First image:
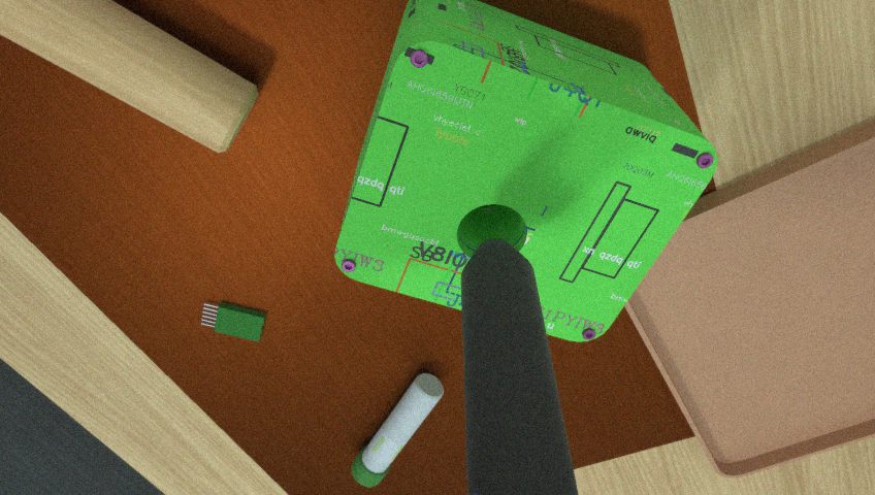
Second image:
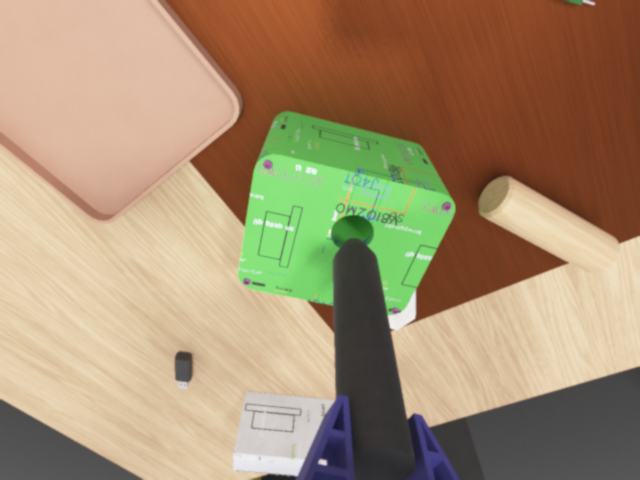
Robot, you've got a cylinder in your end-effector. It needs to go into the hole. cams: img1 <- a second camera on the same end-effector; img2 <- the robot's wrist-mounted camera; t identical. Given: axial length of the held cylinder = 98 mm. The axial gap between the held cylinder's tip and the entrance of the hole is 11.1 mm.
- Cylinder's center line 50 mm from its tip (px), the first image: x=509, y=381
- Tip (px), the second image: x=353, y=247
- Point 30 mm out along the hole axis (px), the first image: x=499, y=296
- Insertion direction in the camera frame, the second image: [0.02, -0.56, 0.83]
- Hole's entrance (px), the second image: x=352, y=233
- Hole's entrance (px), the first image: x=491, y=234
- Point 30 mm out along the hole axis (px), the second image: x=356, y=271
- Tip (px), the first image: x=494, y=253
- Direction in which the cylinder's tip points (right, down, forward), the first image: [0.01, -0.56, 0.83]
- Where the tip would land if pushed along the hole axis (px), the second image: x=352, y=234
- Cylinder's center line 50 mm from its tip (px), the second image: x=361, y=327
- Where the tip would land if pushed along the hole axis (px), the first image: x=492, y=233
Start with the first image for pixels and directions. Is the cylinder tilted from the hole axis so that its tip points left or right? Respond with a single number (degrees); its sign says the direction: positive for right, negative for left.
0
